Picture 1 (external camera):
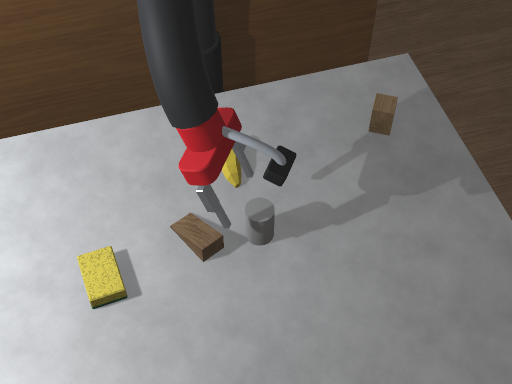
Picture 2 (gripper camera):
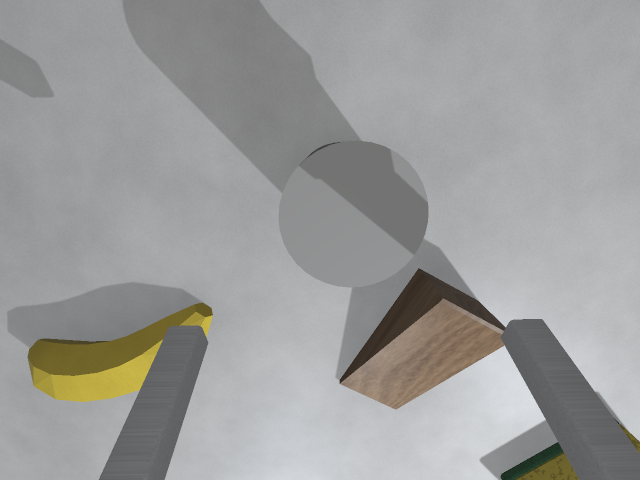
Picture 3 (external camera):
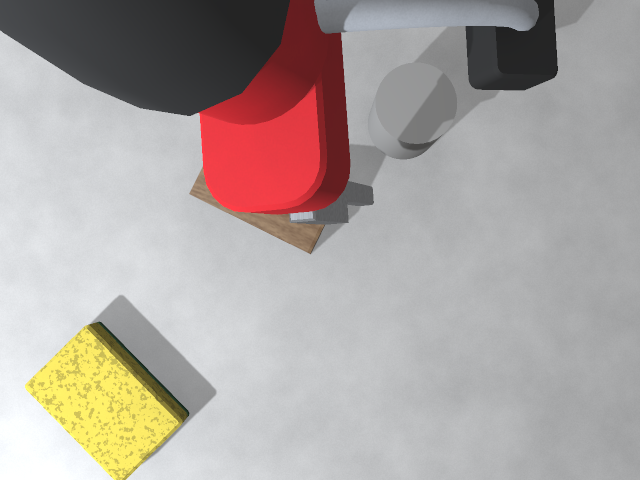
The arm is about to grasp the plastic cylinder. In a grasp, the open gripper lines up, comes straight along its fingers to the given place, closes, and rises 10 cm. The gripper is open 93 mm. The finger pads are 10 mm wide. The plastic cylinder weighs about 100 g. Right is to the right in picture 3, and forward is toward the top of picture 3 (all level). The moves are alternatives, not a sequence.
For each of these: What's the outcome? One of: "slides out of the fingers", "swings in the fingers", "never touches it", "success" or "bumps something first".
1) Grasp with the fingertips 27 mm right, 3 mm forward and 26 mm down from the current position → success
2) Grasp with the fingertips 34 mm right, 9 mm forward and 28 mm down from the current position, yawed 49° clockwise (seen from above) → success
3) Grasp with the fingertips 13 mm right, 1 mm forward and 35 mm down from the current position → slides out of the fingers
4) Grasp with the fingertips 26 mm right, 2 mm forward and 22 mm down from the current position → success
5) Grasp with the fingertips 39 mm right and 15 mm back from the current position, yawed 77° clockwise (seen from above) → never touches it
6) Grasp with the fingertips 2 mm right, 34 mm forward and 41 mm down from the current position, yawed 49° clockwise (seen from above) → never touches it
